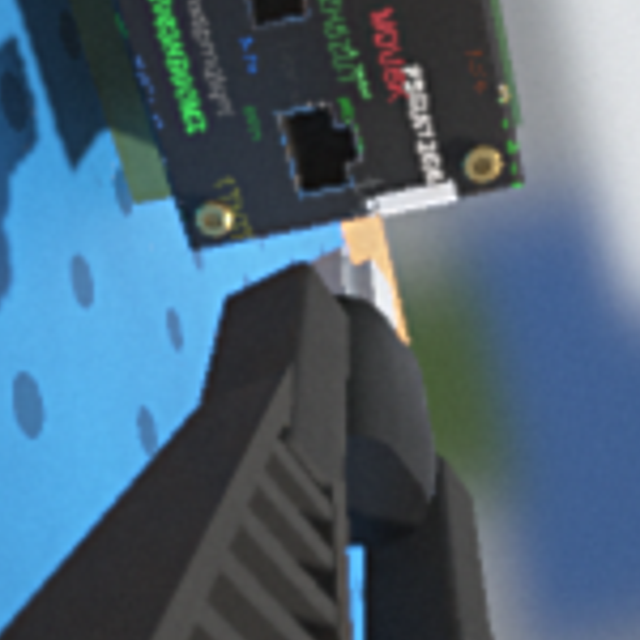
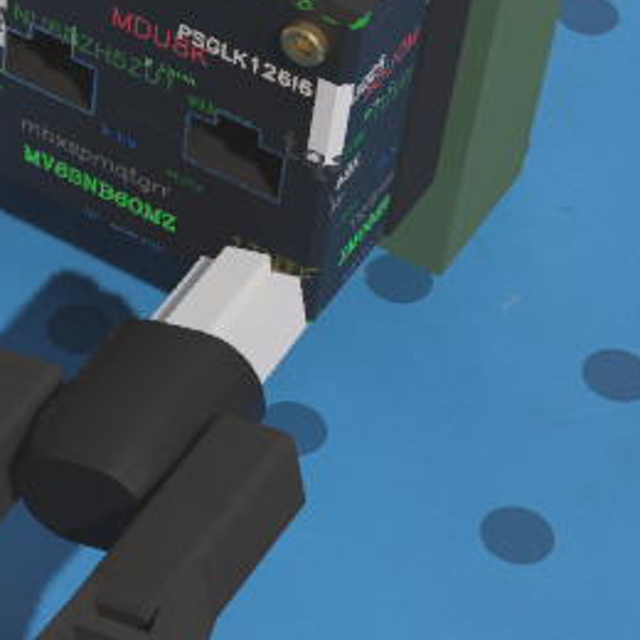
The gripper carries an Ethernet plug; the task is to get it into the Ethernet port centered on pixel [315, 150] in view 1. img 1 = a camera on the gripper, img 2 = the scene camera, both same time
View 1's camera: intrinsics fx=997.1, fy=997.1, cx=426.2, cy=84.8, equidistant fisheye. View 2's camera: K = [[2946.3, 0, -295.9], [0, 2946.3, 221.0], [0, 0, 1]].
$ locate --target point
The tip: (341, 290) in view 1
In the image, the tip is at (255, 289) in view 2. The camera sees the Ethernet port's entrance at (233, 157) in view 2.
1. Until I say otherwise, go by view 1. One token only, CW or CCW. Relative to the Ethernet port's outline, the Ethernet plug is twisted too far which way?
CCW

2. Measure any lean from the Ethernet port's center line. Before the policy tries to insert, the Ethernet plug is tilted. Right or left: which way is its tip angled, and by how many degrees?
Left, 3 degrees

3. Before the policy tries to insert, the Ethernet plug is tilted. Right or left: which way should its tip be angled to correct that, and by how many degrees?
Right, 3 degrees

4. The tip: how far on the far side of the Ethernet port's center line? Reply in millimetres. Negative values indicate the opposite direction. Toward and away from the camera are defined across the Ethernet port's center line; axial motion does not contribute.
11.4

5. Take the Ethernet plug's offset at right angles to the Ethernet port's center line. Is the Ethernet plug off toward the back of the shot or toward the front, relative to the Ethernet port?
Toward the back

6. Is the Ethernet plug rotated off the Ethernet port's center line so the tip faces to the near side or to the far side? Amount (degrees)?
near side, 1°

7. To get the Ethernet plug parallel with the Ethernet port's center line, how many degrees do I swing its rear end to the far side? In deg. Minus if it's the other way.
-1
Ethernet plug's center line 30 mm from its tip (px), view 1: (352, 446)
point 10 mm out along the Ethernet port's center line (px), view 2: (188, 210)
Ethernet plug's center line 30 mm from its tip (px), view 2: (117, 462)
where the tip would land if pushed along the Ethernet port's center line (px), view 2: (333, 196)
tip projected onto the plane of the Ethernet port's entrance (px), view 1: (344, 229)

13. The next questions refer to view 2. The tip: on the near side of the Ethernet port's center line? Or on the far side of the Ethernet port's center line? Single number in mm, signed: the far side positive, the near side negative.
-5.6

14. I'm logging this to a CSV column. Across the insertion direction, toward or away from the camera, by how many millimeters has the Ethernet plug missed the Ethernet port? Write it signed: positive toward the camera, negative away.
5.6

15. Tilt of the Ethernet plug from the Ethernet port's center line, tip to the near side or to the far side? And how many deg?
far side, 3°

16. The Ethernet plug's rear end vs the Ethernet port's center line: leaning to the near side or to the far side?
near side
